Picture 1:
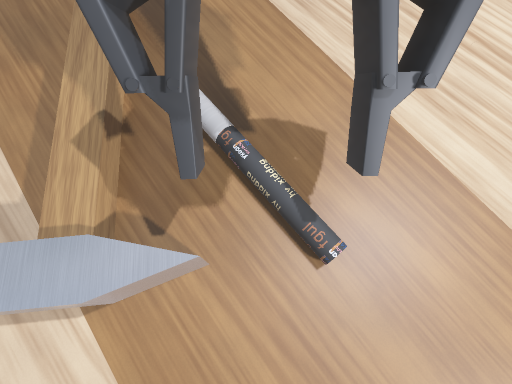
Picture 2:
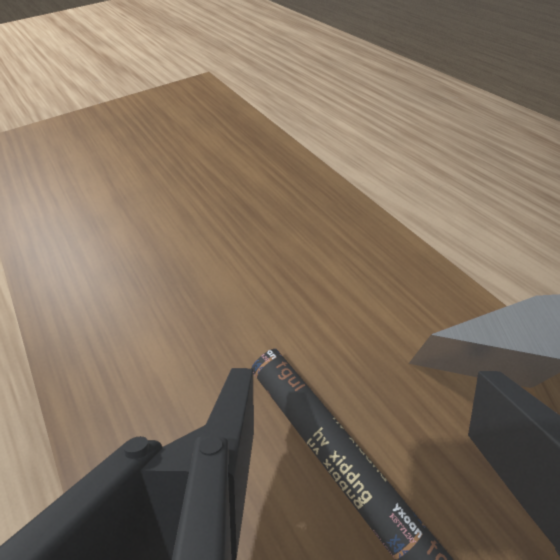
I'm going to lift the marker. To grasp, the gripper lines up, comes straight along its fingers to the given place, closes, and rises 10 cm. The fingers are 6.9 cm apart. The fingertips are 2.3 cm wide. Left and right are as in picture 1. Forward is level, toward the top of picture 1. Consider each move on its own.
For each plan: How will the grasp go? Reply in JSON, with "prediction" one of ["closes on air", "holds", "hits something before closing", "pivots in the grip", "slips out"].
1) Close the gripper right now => {"prediction": "closes on air"}
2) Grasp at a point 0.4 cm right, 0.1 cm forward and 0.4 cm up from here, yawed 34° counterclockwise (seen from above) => {"prediction": "closes on air"}
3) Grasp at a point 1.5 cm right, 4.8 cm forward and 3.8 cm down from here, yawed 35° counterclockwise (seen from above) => {"prediction": "hits something before closing"}
